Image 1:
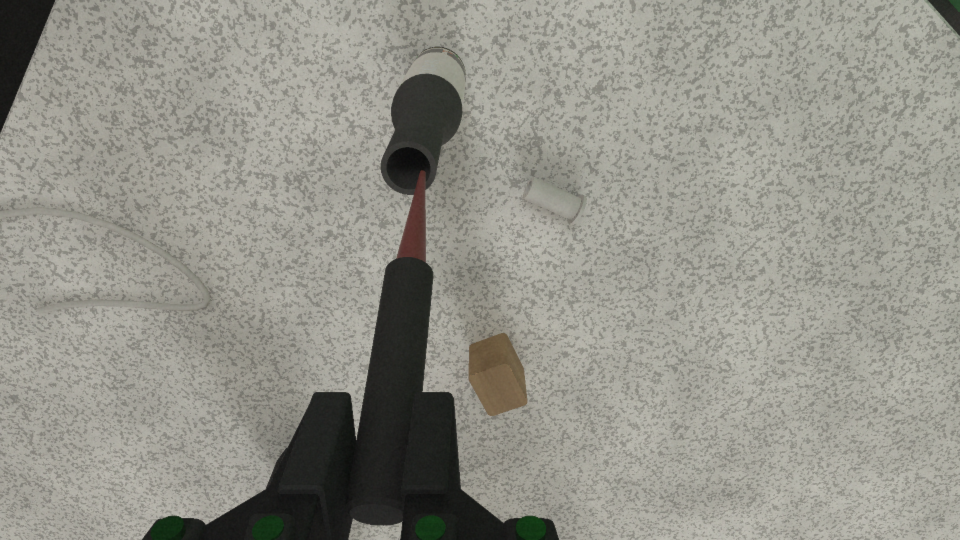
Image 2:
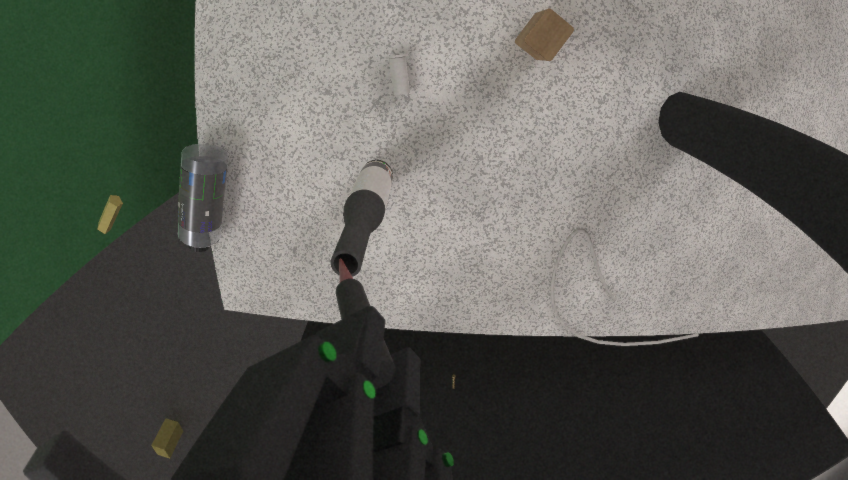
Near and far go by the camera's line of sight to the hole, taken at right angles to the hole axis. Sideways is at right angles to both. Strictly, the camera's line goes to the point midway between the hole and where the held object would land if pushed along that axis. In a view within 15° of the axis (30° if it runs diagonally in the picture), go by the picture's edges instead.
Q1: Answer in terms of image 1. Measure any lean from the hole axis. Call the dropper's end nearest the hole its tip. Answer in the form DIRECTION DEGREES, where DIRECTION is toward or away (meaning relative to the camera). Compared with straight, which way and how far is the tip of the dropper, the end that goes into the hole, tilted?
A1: toward 19
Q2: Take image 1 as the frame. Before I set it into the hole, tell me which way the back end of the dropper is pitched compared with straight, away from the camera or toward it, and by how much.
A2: Away from the camera by 19°
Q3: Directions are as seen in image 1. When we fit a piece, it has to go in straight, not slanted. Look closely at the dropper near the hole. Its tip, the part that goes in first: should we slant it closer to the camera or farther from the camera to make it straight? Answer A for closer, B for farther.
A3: B
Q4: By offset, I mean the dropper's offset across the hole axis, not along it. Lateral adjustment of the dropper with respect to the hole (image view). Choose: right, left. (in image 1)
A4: Left
